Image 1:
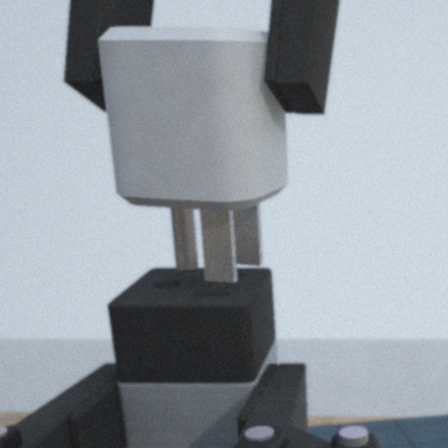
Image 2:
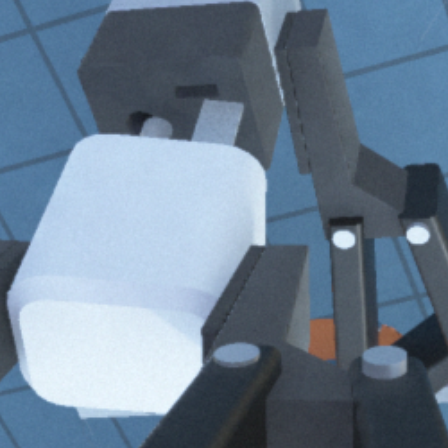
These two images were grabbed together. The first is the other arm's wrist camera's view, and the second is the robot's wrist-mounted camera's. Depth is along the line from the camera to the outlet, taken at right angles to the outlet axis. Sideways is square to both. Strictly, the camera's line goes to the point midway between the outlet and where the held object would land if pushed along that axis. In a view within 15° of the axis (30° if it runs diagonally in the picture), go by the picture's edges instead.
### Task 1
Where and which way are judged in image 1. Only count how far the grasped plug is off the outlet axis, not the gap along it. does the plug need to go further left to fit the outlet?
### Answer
yes
